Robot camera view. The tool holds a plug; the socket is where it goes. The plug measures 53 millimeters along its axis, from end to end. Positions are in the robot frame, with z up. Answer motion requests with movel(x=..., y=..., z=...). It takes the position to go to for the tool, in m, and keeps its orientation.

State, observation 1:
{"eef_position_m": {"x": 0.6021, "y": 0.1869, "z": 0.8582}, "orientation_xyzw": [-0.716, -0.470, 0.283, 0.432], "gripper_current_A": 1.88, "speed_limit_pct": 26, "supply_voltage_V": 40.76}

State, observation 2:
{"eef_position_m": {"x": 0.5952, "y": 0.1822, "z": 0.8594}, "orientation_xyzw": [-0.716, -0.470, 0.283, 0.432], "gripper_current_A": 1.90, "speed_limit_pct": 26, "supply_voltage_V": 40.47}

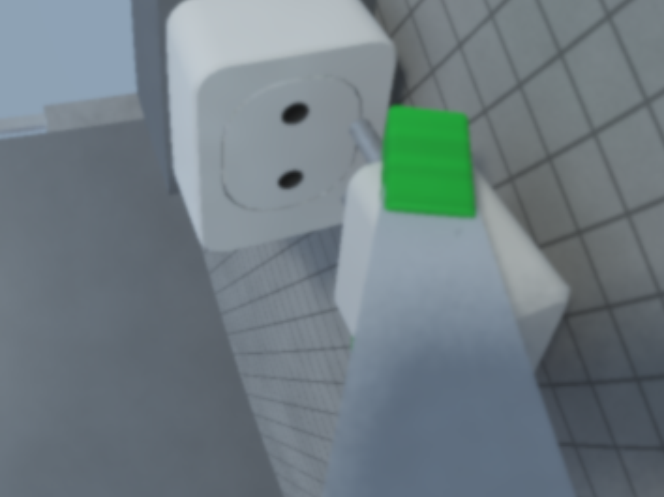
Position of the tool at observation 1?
{"x": 0.6021, "y": 0.1869, "z": 0.8582}
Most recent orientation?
[-0.716, -0.470, 0.283, 0.432]
